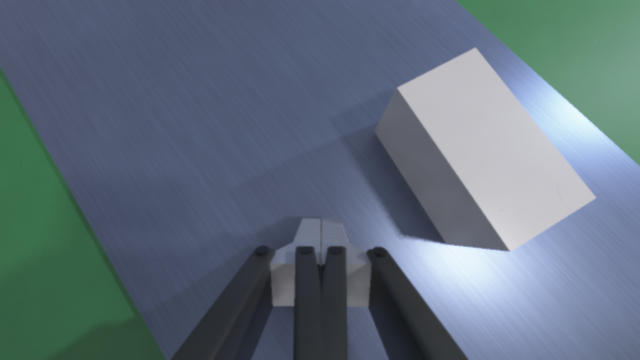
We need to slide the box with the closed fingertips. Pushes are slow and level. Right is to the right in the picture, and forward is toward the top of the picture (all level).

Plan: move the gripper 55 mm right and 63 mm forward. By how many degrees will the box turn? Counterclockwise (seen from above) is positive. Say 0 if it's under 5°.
-25

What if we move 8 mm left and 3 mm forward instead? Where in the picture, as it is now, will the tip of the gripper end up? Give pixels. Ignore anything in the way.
[304, 229]

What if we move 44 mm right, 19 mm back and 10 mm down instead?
[406, 273]
